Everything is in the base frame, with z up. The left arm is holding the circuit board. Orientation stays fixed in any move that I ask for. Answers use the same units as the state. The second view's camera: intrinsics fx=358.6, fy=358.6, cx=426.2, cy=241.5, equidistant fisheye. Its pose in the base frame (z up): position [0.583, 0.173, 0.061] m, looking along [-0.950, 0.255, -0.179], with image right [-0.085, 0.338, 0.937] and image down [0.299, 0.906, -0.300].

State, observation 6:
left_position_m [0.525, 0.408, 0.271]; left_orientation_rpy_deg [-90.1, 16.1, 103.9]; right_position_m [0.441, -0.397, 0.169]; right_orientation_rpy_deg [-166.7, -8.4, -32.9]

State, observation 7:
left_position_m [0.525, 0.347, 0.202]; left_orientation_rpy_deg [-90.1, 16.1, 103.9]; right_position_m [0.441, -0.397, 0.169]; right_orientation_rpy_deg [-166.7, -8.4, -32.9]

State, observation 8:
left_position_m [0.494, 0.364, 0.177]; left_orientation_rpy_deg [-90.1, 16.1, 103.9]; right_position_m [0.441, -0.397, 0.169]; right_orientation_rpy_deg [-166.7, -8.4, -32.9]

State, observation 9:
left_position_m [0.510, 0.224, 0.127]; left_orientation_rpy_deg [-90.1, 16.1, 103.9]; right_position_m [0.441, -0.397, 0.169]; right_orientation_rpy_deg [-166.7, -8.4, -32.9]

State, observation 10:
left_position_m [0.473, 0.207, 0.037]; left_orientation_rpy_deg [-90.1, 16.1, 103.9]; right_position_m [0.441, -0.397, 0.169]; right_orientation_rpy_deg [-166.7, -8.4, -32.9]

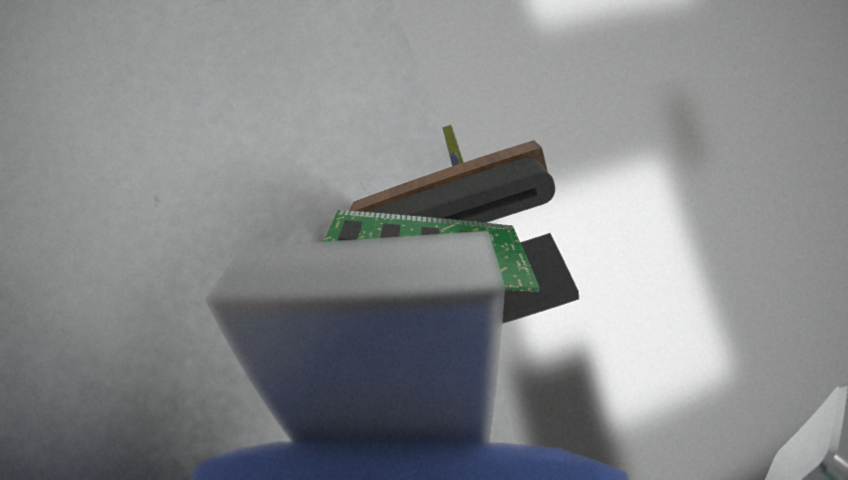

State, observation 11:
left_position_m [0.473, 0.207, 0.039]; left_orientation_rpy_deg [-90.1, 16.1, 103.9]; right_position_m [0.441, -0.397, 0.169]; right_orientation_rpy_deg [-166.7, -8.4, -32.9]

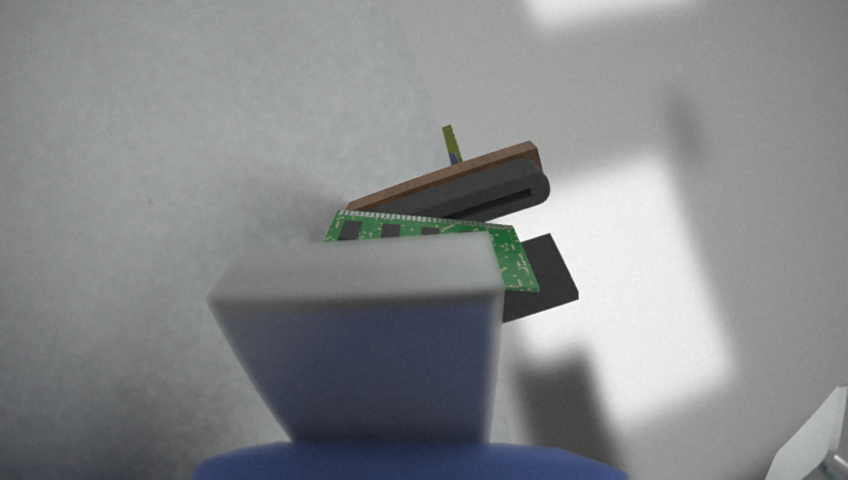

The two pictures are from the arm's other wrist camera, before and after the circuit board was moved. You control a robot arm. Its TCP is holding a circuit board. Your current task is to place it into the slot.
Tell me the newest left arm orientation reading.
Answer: [-90.1, 16.1, 103.9]
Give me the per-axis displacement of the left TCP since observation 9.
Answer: [-0.037, -0.017, -0.088]
